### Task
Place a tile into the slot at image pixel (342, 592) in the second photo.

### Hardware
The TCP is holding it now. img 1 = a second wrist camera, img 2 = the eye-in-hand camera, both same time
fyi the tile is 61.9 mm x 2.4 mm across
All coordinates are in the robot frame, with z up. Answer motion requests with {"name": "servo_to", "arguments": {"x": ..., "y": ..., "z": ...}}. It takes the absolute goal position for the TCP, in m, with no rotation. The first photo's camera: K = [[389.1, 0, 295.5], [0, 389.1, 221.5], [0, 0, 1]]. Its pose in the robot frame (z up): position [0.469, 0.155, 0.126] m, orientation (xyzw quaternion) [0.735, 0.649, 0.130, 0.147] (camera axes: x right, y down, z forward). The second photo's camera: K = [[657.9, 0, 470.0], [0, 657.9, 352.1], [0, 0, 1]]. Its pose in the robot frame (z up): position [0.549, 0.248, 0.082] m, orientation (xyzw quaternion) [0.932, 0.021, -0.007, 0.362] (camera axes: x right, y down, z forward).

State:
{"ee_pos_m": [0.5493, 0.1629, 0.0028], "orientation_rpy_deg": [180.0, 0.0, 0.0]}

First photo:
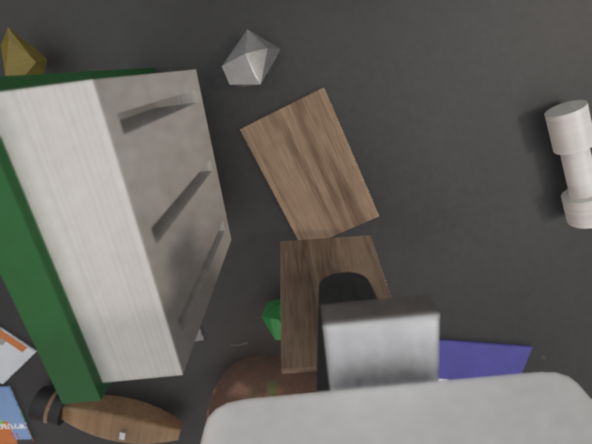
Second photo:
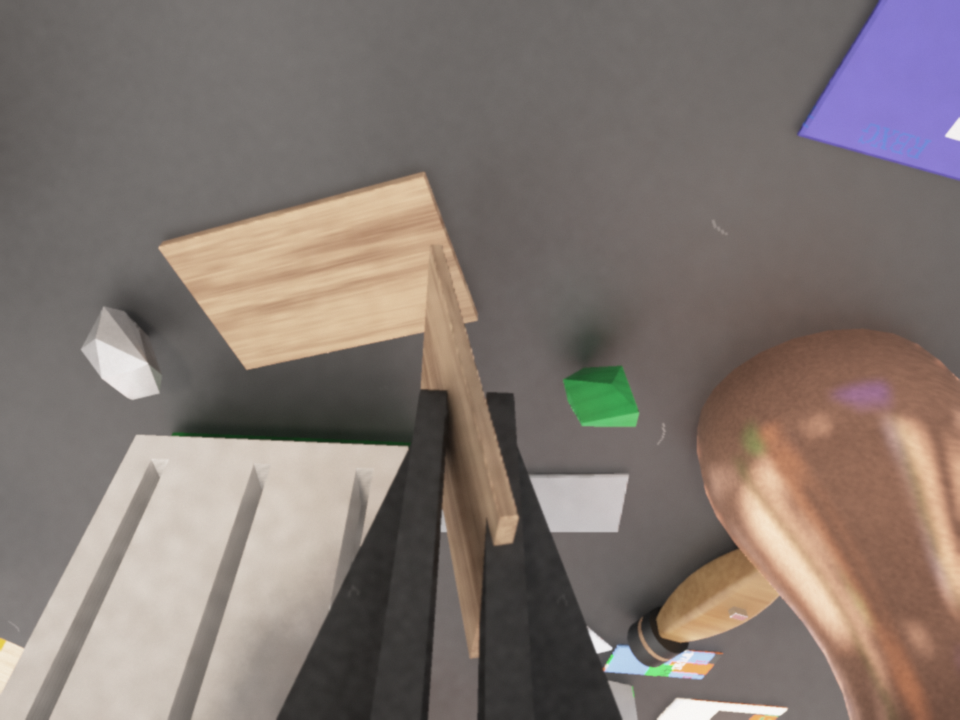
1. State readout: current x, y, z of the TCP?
[0.5493, 0.1629, 0.0028]
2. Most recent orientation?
[180.0, 0.0, 0.0]
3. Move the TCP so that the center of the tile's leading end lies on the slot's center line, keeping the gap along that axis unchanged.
{"name": "servo_to", "arguments": {"x": 0.5284, "y": 0.1629, "z": 0.0122}}
